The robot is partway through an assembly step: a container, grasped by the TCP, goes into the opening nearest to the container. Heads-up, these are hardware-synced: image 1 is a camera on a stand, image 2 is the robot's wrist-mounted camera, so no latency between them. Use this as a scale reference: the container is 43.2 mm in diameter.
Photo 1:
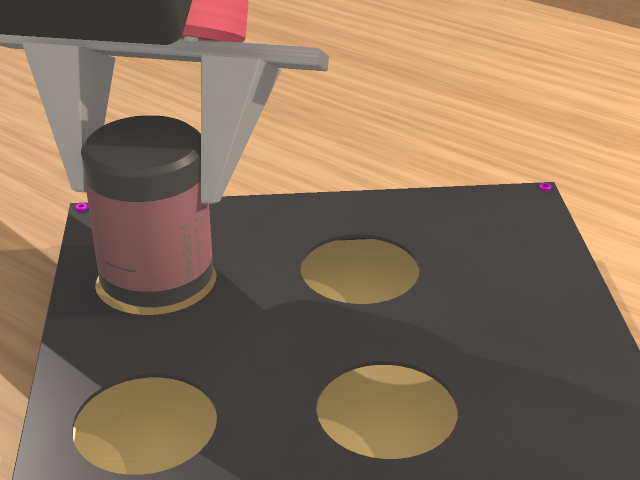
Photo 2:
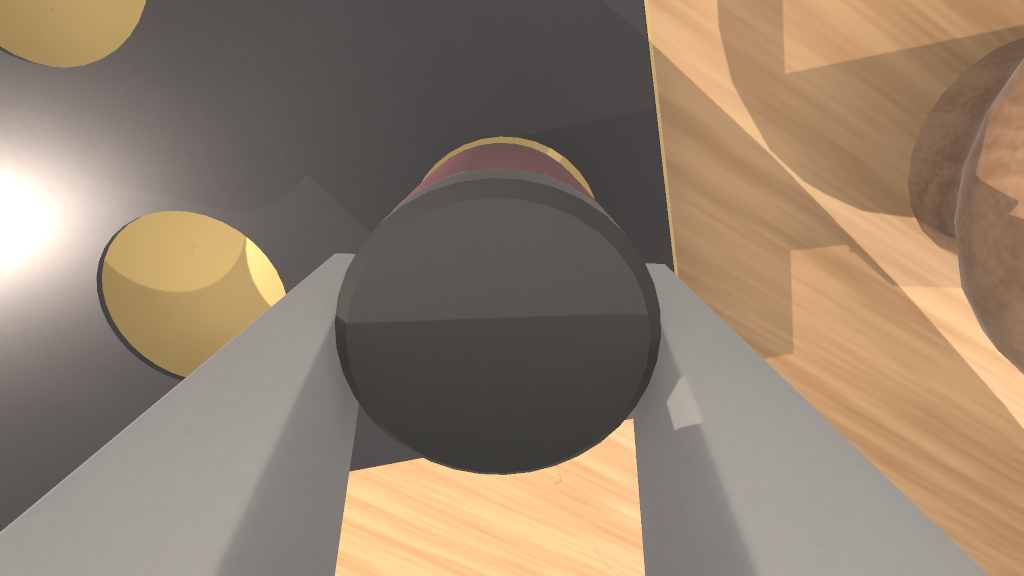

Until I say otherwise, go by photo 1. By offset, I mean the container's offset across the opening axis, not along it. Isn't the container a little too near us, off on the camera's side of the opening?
Yes

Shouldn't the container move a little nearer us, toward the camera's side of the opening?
No

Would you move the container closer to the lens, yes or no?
No
